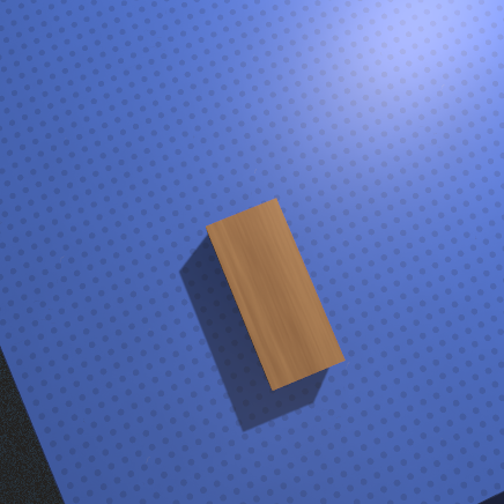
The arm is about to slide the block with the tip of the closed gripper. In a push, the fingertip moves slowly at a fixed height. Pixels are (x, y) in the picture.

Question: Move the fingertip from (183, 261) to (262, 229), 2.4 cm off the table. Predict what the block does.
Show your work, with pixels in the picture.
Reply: In the picture, it goes mostly right.
The center of mass is at (272, 293).
The push's line passes above the center of mass.
Pushing right, above the center of mass, turns it clockwise.
Answer: It slides, and turns clockwise by about 30° (seen from above).
